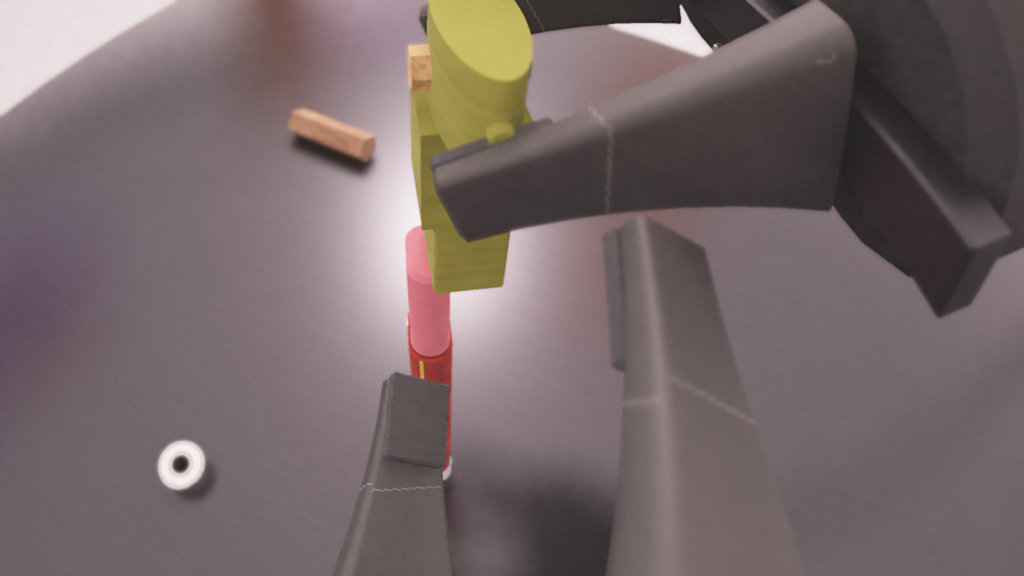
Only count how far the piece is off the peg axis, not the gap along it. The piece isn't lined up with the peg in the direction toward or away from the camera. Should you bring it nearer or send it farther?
Farther
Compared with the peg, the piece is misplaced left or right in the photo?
Right
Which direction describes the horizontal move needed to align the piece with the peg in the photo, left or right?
Left
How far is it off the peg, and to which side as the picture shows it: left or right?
6.7 mm to the right
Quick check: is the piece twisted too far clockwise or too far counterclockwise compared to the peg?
counterclockwise
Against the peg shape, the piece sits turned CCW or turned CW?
CCW
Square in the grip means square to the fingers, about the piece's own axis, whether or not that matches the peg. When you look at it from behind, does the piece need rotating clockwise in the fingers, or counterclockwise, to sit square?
clockwise
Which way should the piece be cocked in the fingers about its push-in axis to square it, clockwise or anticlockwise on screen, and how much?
clockwise, 3°
